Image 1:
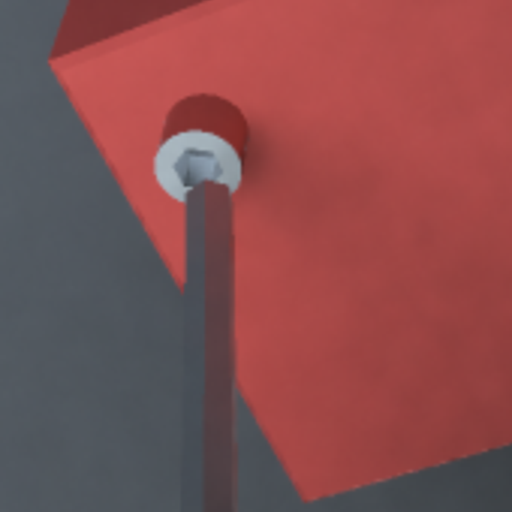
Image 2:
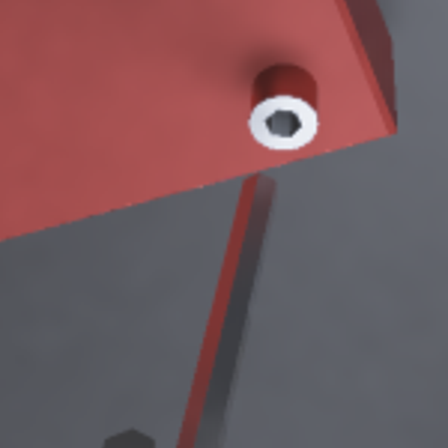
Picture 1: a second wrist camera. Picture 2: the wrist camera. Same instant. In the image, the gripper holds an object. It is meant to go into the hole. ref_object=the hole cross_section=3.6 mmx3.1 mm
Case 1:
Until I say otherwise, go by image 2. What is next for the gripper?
Tilt the object's tail end 6.3 degrees right and 2.1 degrees farther from the camera, pivoting on its tip. Turn it 14.6 degrees counterclockwise, as seen from its tail end. Move the object 0.0017 m right and 0.0019 m closer to the camera. Then guide it straight in.
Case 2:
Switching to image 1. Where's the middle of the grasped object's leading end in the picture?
(209, 197)
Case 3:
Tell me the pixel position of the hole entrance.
(198, 169)
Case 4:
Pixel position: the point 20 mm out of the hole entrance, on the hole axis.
(160, 340)
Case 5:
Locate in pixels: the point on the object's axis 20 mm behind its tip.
(209, 389)
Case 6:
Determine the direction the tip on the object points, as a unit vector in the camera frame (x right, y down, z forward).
[0.00, -0.65, 0.76]
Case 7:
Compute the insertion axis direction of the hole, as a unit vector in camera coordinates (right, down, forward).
[0.11, -0.62, 0.78]
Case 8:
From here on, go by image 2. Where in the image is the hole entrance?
(283, 123)
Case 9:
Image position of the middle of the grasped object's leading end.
(261, 186)
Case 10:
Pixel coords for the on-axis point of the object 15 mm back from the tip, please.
(233, 303)
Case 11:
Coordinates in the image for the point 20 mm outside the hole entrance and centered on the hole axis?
(277, 278)
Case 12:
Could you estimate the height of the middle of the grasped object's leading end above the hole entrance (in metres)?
0.0065
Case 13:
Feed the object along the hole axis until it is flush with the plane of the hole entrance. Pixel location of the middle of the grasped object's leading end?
(264, 139)
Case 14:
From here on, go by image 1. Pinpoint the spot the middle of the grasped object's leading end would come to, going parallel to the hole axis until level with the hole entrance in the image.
(220, 145)
